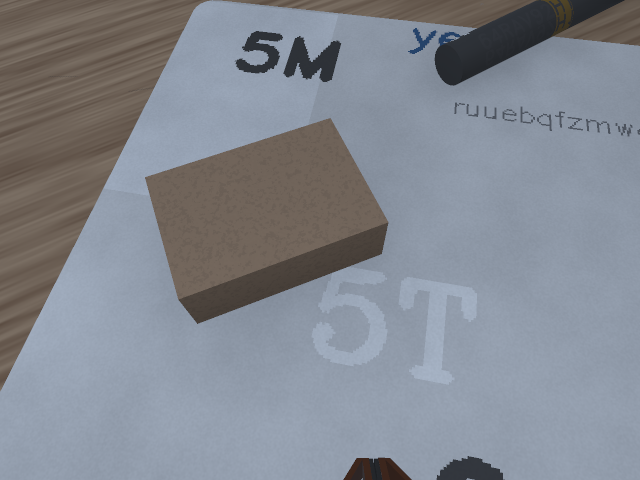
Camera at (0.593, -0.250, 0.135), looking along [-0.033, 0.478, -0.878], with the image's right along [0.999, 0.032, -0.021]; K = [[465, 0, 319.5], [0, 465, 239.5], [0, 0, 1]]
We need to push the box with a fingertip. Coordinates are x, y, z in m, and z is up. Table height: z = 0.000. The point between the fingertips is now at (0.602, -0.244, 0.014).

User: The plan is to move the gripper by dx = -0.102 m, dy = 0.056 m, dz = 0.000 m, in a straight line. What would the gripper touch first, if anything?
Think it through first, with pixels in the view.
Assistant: Path of the gripper's tip: (373, 466) to (26, 245)
Height above the table: 0.014 m to 0.014 m
Nothing is in the way.
Answer: Nothing

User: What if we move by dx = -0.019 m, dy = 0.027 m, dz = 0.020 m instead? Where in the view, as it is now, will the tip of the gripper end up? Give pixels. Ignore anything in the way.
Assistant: (293, 328)

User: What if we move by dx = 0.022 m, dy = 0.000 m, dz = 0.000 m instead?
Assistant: (468, 470)
